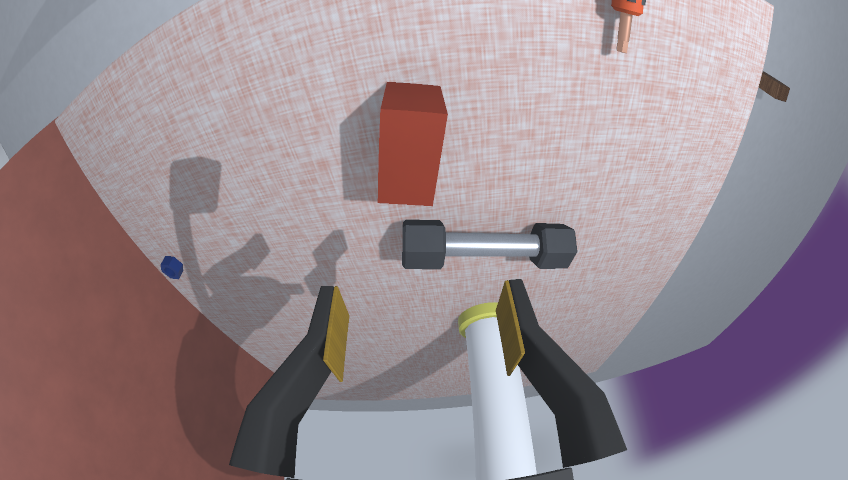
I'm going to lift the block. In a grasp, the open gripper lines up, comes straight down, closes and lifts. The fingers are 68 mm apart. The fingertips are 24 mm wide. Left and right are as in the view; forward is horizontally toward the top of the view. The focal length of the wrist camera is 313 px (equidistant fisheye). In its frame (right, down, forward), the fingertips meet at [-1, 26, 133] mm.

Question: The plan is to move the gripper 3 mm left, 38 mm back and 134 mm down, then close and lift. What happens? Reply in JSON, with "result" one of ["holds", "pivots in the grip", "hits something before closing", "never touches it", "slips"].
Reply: {"result": "holds"}

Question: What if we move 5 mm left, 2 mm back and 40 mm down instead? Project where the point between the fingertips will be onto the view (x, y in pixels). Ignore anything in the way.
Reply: [410, 237]

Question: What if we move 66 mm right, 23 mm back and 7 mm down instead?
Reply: [545, 307]

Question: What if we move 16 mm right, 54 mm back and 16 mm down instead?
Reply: [449, 325]

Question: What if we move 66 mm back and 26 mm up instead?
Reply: [424, 399]
